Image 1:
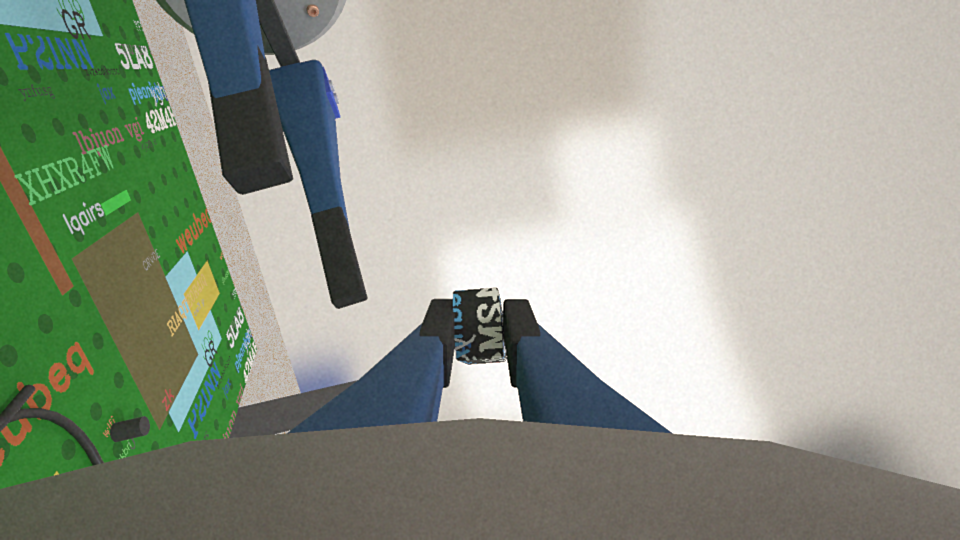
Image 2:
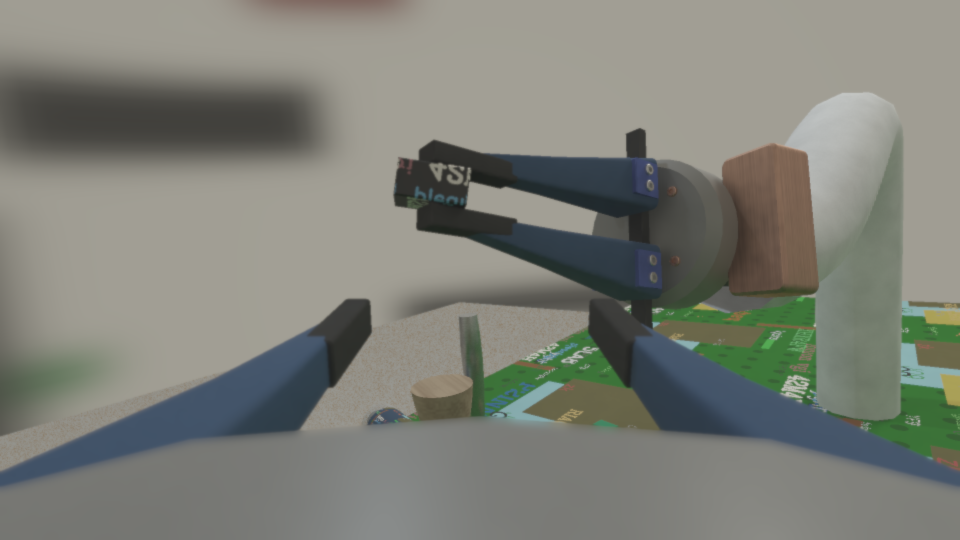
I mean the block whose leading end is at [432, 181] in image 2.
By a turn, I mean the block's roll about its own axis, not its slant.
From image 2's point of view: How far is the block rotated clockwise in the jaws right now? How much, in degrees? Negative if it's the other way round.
5.2
